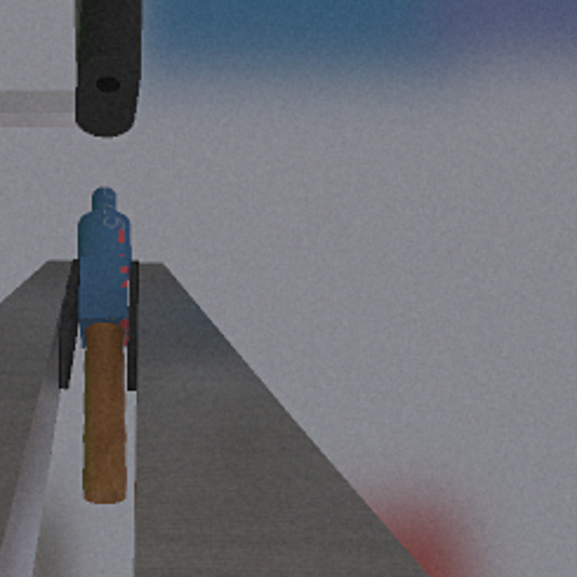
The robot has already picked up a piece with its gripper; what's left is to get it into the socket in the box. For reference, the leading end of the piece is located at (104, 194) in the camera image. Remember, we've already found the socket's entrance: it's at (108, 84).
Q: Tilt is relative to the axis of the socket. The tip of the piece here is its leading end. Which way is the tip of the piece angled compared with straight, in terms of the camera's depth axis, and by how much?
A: Away from the camera, 8°

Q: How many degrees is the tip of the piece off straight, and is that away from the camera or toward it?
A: 8°, away from the camera

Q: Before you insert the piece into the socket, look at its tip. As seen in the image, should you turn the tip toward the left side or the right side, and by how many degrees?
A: The right side, 2 degrees

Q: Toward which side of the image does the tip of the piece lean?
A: Left

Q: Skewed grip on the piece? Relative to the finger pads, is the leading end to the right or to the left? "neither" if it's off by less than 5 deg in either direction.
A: neither

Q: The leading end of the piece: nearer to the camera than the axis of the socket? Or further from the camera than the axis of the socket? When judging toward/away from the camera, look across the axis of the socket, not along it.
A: Nearer

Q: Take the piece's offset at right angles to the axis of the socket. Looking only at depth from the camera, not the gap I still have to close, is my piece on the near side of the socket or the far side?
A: It's on the near side.

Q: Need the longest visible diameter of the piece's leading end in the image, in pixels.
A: 24 px

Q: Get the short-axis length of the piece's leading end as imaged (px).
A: 16 px

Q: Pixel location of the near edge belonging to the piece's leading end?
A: (104, 186)

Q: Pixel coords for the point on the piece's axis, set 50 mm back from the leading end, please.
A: (104, 476)

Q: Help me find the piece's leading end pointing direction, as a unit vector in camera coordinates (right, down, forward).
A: [-0.01, -0.83, 0.55]

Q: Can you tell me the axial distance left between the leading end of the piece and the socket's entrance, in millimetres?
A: 28 mm

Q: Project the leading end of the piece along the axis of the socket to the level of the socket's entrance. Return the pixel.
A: (110, 65)
